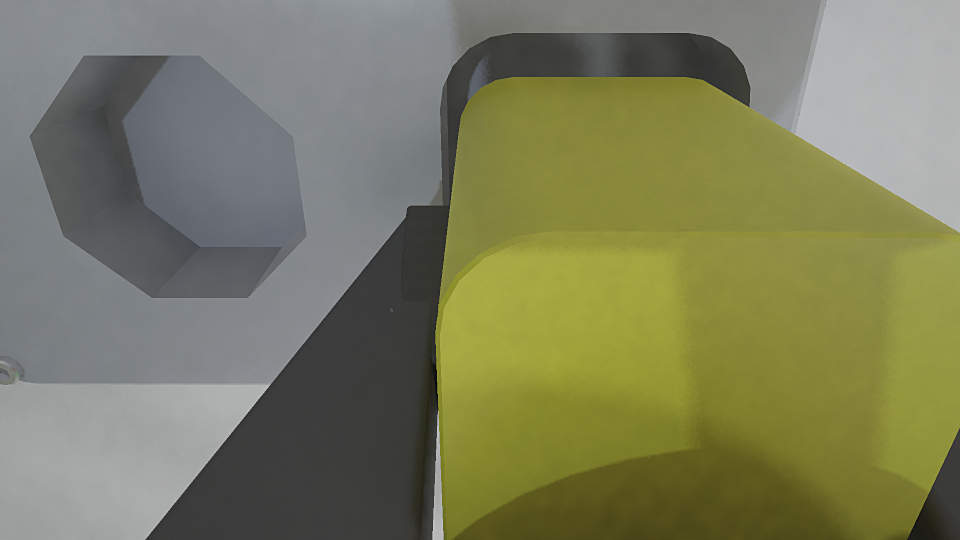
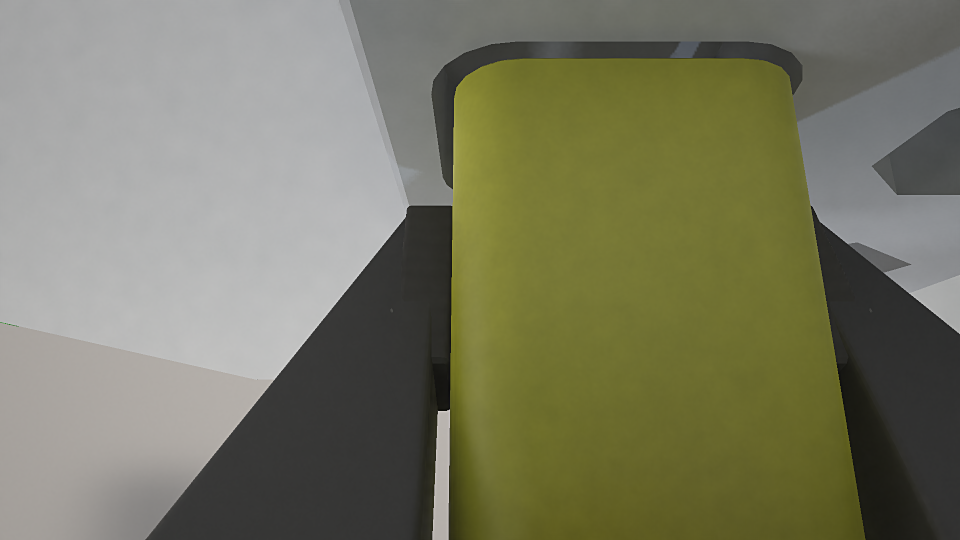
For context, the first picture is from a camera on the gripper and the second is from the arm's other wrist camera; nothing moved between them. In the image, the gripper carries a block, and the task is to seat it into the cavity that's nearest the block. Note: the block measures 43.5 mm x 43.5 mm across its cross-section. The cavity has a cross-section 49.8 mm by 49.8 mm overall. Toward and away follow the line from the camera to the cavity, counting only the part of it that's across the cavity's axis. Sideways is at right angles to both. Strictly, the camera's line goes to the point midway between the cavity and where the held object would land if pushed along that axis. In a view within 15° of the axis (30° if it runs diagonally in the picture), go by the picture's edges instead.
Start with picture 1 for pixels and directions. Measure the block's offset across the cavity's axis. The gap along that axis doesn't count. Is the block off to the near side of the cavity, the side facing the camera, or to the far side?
far
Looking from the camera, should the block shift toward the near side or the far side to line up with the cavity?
Near side
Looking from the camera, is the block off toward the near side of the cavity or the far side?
Far side
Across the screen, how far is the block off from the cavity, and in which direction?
1 mm to the left
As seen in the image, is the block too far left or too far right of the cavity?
Too far left
